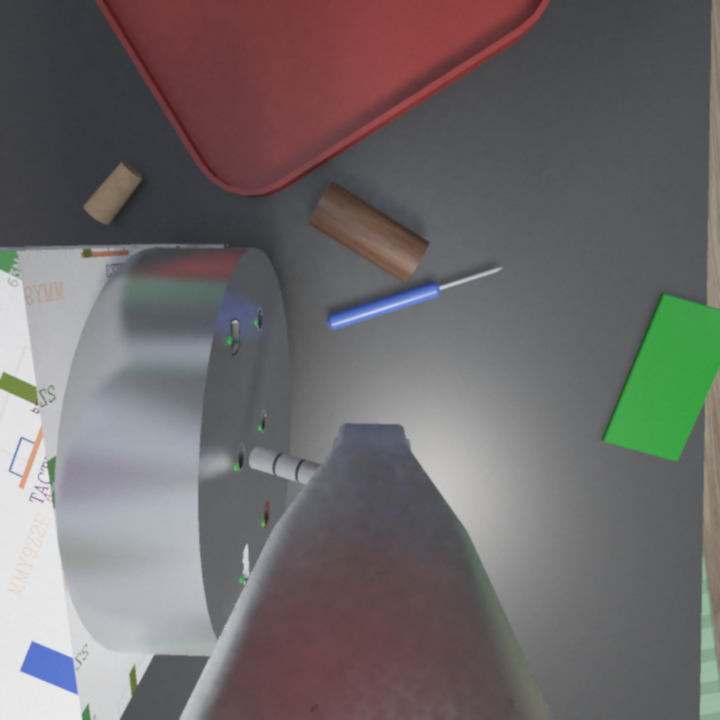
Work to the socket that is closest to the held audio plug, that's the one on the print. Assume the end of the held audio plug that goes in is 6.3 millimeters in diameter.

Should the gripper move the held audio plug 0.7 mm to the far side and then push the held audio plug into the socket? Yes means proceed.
No. That move goes the wrong way. Swing the held audio plug's rear end 13° toward the top of the picture and 22° to the far side, pivoting on its tip. Shift the held audio plug 0.7 mm to the near side. Then slide it straight in.
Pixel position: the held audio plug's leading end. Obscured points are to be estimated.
[253, 456]
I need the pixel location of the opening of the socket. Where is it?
[241, 457]
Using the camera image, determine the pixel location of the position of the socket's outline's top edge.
[241, 445]
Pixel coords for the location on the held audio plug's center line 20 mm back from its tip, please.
[311, 473]
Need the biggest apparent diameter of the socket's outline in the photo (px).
23 px
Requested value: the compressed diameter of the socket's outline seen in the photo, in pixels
6 px
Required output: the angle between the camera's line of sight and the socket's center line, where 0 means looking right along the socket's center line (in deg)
76°
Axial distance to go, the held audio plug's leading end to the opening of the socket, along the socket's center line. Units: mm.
3.4 mm
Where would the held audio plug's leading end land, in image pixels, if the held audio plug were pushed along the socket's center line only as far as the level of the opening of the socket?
[241, 456]
